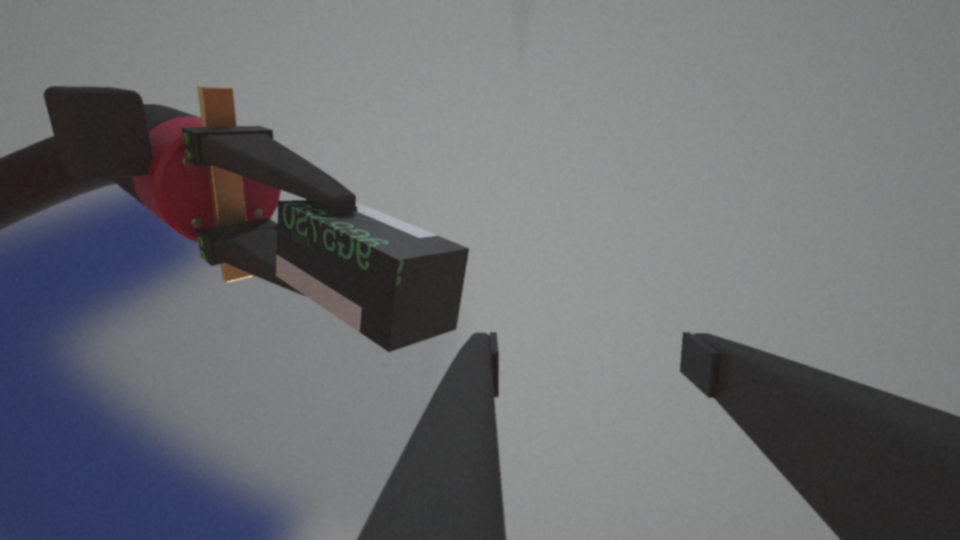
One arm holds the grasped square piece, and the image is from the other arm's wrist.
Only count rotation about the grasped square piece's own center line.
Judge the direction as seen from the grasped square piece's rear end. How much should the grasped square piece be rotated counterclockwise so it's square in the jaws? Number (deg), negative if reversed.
-6

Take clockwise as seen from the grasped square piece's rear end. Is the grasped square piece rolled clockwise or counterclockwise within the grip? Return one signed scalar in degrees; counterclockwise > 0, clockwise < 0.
6

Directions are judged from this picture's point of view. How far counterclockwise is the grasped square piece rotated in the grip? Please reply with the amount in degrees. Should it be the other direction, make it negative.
-6

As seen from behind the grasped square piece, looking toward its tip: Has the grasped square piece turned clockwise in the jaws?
No
